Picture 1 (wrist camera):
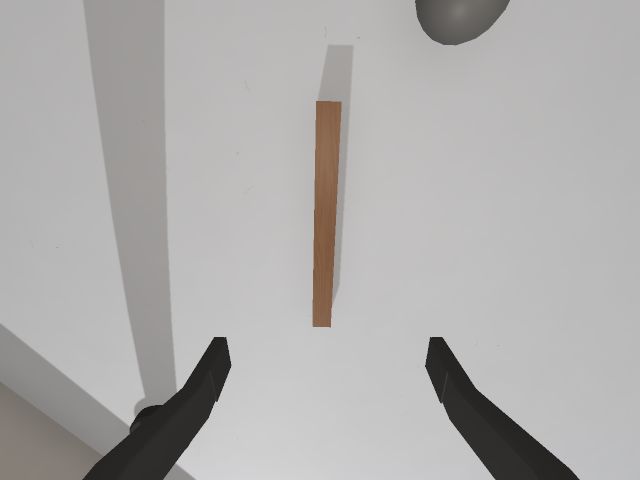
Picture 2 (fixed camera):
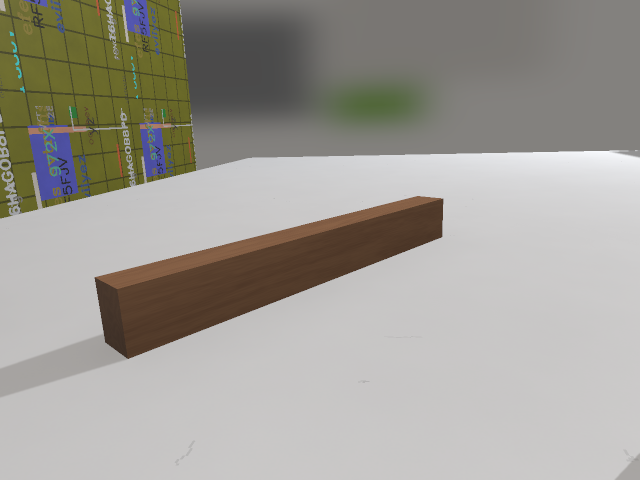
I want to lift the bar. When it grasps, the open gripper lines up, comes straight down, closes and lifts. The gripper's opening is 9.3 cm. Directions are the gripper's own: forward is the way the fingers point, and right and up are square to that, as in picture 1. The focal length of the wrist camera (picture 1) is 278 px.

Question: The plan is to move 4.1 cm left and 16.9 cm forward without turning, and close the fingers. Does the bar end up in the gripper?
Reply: No.

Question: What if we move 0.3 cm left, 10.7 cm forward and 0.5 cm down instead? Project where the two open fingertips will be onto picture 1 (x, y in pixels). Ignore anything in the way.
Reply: (267, 260) and (379, 259)

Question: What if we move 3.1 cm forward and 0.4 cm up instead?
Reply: (245, 305) and (409, 304)

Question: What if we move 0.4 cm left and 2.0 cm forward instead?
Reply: (234, 323) and (407, 323)

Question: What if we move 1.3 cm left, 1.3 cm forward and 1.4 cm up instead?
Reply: (208, 310) and (395, 310)

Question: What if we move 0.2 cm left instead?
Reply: (224, 351) and (422, 351)

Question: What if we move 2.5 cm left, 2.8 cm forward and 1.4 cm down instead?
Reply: (206, 334) and (364, 334)

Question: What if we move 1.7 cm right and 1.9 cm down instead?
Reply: (267, 381) and (456, 382)

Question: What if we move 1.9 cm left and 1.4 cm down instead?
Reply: (194, 373) and (383, 373)
